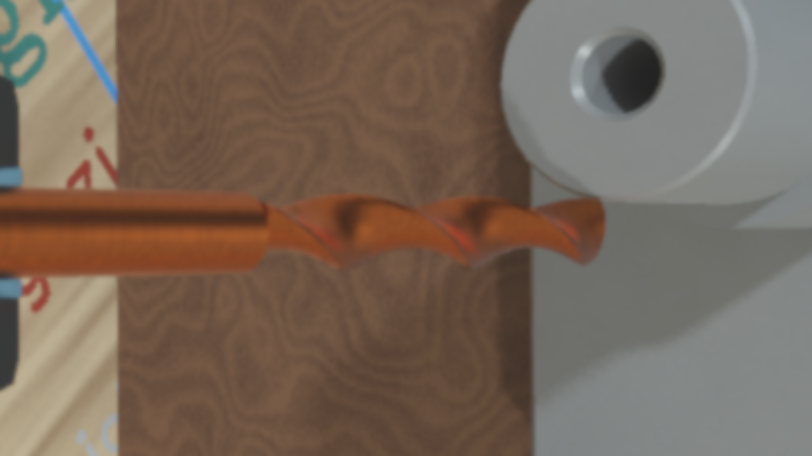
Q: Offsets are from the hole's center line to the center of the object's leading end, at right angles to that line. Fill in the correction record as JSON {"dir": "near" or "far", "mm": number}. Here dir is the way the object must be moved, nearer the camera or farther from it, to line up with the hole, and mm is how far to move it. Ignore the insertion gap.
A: {"dir": "near", "mm": 0.6}
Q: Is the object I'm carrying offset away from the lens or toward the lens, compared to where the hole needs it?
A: It's offset away from the lens.
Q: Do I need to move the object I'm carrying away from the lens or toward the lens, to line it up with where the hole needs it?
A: I need to move it toward the lens.
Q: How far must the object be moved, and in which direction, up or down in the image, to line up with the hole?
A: 12.6 mm up
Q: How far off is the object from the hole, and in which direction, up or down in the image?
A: 12.6 mm down
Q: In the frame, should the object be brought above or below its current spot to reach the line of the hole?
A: Above
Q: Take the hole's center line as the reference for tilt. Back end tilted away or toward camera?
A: away
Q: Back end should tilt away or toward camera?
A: toward
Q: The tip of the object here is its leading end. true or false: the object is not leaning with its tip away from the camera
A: true
